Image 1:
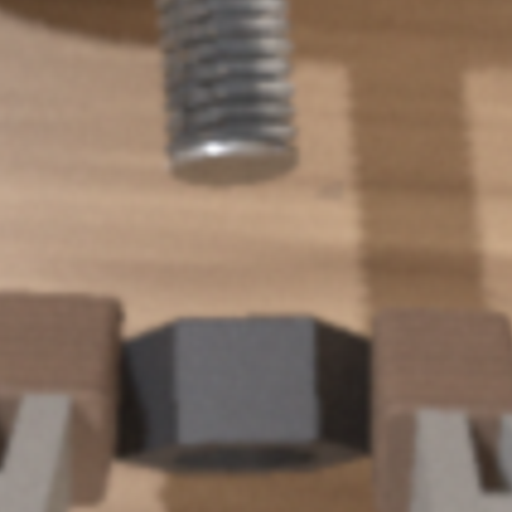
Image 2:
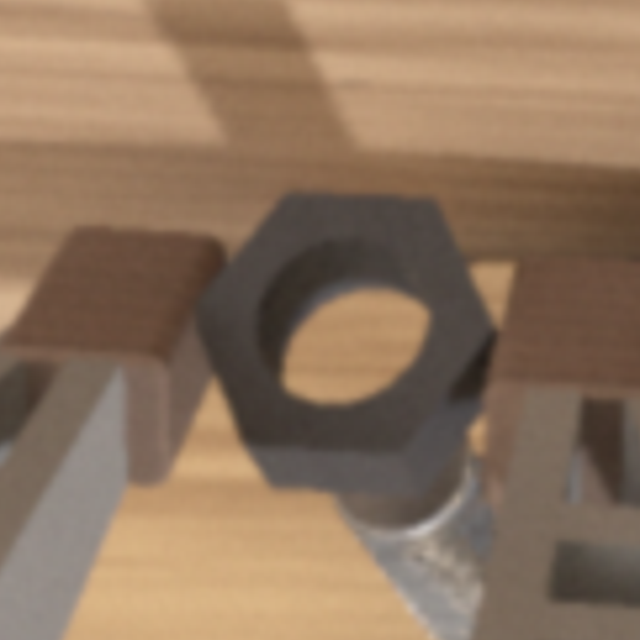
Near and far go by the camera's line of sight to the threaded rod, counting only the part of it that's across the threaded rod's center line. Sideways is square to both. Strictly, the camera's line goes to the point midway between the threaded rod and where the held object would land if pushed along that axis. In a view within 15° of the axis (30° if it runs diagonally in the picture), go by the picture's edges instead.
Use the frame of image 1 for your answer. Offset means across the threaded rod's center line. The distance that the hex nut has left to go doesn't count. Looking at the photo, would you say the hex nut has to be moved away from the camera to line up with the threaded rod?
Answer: No
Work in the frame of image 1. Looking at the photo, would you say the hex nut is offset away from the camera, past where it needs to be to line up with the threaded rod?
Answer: Yes
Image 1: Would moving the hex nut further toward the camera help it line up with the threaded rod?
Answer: Yes
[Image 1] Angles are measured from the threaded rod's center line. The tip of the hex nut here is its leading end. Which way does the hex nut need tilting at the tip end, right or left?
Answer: Left
